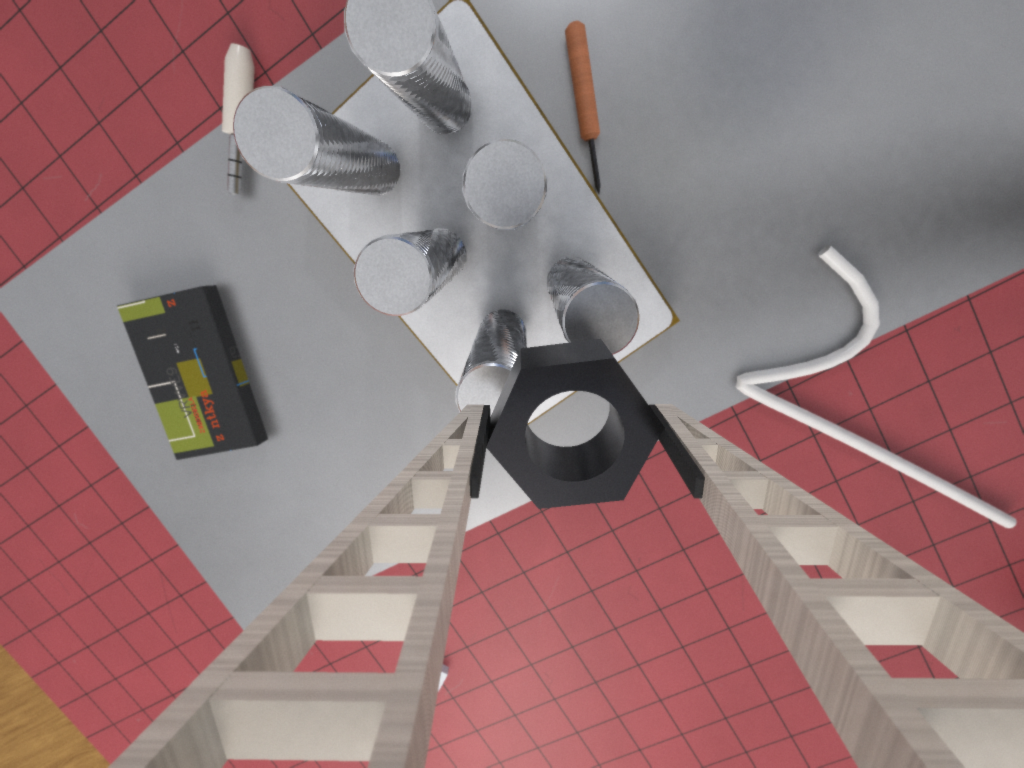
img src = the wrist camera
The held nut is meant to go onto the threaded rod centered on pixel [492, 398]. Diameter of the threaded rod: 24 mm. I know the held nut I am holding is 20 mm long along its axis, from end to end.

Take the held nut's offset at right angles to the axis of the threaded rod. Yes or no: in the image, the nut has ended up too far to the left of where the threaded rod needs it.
No
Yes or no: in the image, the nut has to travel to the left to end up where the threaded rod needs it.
Yes
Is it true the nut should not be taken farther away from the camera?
No
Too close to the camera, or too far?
Too close.
